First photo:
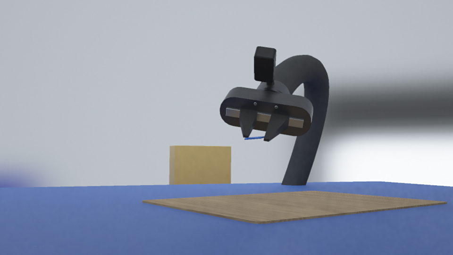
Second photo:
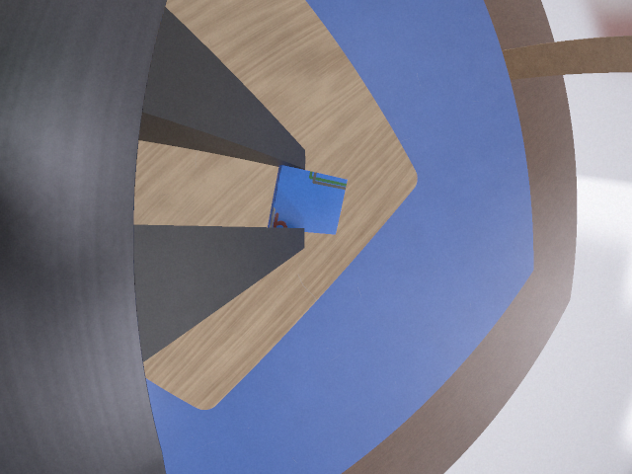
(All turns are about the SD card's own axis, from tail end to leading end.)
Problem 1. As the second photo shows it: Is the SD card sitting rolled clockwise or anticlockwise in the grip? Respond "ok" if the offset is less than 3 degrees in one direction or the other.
clockwise
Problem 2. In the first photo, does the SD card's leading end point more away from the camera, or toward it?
toward
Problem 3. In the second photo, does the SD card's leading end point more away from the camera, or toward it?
away
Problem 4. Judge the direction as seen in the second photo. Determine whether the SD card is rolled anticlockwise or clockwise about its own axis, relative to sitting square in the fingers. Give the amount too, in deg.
clockwise, 14 degrees
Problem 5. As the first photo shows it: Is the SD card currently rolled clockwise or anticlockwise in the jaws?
anticlockwise
